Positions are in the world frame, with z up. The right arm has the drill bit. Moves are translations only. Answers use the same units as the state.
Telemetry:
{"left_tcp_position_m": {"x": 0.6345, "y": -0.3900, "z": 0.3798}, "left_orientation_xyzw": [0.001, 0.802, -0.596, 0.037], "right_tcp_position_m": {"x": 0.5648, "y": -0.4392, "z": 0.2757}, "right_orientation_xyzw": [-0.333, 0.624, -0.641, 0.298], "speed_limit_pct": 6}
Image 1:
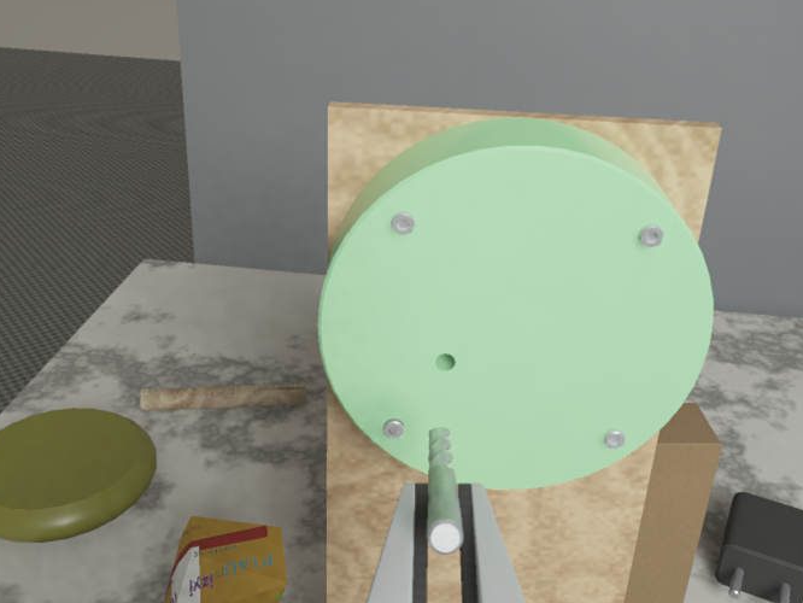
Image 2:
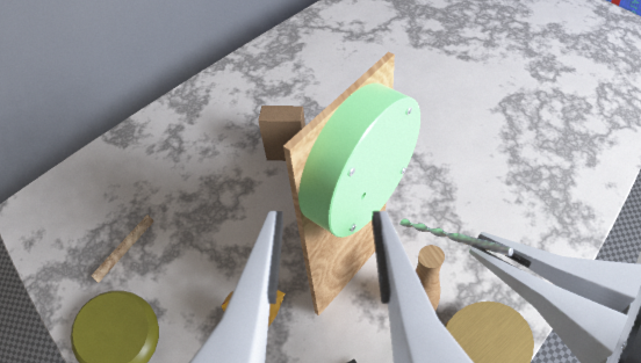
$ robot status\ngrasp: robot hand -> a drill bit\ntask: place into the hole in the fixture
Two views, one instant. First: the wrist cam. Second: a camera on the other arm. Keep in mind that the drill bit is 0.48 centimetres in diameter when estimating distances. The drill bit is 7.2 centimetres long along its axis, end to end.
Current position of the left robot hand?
{"x": 0.6345, "y": -0.3900, "z": 0.3798}
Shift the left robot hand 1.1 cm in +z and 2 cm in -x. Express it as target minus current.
{"x": -0.0200, "y": 0.0000, "z": 0.0110}
